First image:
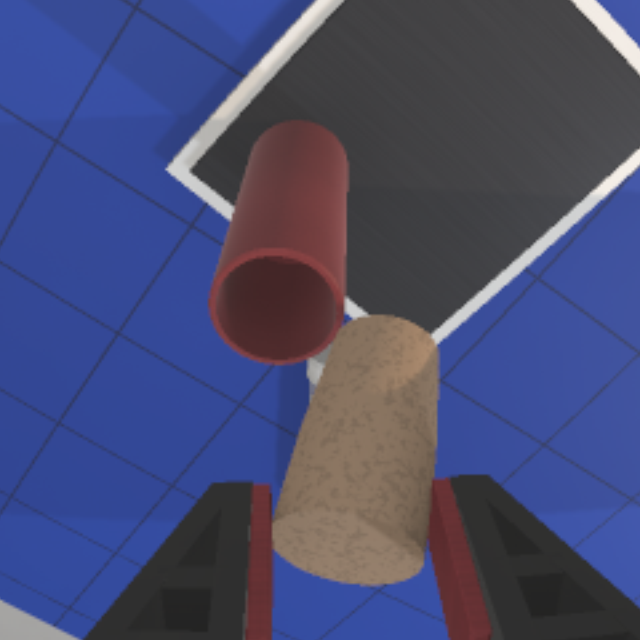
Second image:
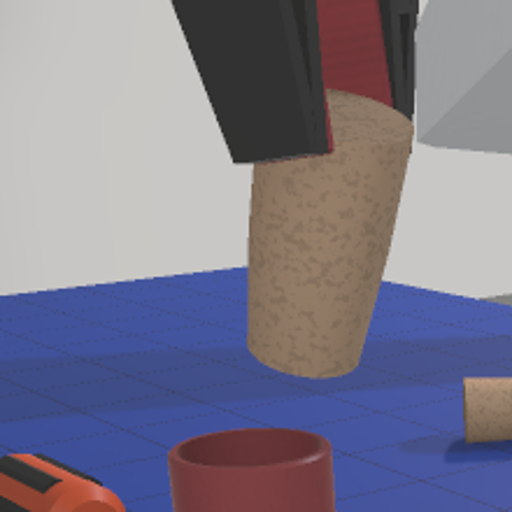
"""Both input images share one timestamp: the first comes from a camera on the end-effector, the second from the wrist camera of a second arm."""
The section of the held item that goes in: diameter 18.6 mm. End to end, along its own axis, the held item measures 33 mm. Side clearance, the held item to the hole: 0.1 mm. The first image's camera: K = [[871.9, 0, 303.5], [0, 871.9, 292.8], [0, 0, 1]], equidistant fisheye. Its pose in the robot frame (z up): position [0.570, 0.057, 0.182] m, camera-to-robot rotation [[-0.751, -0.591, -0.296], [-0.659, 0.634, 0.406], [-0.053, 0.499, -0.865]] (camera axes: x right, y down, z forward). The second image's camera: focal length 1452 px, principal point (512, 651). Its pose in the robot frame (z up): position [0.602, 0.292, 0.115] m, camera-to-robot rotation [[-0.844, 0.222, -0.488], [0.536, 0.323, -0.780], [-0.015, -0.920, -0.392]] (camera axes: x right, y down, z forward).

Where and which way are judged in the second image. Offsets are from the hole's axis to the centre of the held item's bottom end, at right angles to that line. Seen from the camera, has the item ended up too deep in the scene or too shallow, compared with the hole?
Too deep
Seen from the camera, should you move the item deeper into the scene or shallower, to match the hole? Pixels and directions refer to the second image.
Shallower
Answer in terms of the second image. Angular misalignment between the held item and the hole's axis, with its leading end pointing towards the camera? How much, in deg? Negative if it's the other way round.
-16
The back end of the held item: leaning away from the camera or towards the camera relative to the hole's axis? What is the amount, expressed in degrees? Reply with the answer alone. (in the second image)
towards, 16 degrees
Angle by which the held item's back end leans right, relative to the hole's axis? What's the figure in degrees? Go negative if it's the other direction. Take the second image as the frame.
11
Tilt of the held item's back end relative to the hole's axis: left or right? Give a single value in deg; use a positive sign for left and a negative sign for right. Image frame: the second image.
-11
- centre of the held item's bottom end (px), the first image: (386, 351)
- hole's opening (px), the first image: (275, 309)
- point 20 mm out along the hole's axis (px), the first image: (264, 385)
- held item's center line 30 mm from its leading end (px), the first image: (350, 530)
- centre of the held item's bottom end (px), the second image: (303, 350)
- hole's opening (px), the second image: (249, 447)
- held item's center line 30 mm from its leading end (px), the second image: (333, 137)
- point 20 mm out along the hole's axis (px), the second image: (236, 292)
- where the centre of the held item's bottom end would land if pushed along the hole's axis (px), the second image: (308, 417)
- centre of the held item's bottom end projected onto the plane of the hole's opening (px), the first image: (384, 317)
